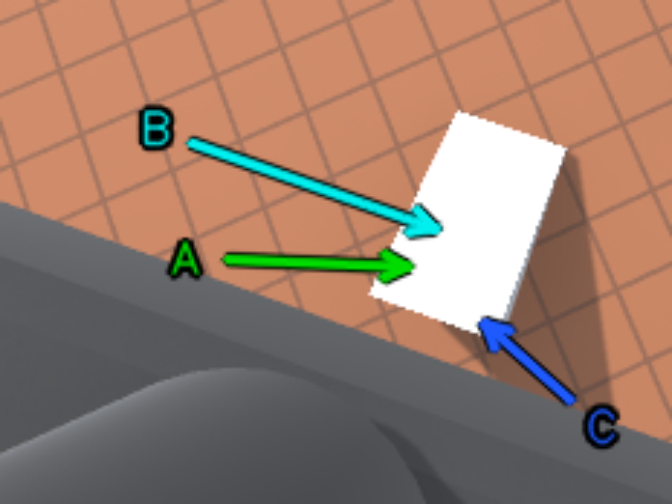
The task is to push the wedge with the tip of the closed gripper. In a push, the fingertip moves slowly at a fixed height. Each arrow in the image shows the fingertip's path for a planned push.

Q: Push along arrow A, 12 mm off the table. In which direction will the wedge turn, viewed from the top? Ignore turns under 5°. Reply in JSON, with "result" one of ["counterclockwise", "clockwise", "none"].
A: {"result": "counterclockwise"}
